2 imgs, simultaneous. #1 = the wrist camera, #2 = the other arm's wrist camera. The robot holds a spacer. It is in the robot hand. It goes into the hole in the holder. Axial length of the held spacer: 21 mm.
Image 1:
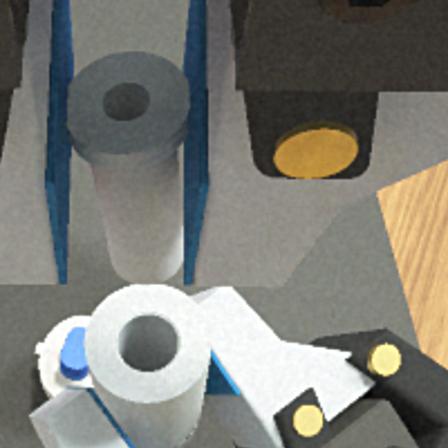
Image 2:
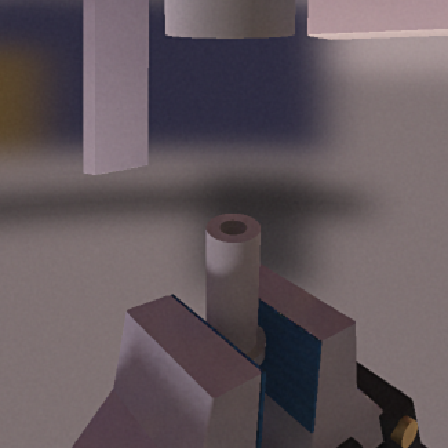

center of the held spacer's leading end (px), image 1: (147, 253)
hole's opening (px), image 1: (147, 342)
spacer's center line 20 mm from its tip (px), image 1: (127, 110)
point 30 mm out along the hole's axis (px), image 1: (144, 226)
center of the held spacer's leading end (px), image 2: (233, 227)
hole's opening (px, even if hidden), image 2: (230, 33)
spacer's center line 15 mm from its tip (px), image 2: (232, 316)
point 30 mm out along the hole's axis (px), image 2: (230, 246)
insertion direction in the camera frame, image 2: [0.00, -0.98, -0.18]
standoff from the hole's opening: 26.7 mm
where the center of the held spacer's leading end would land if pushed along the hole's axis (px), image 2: (233, 34)
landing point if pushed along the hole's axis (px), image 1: (150, 349)

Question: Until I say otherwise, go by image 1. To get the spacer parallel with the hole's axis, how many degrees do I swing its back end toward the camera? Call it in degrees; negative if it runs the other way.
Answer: 6

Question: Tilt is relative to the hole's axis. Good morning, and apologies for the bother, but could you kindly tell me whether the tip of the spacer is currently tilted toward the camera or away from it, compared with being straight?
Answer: Toward

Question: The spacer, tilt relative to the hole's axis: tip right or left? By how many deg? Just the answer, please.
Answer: right, 4°

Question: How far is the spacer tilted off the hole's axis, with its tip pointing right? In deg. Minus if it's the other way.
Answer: 4

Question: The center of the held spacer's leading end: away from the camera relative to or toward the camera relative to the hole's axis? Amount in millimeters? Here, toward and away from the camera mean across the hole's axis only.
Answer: toward, 1.1 mm

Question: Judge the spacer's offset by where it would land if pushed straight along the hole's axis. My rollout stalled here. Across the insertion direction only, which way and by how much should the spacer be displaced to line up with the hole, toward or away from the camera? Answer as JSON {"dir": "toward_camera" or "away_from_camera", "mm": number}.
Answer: {"dir": "away_from_camera", "mm": 1.1}

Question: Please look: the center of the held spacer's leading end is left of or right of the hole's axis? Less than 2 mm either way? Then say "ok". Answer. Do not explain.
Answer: ok

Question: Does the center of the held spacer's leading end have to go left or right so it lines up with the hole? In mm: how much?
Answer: left, 0.3 mm
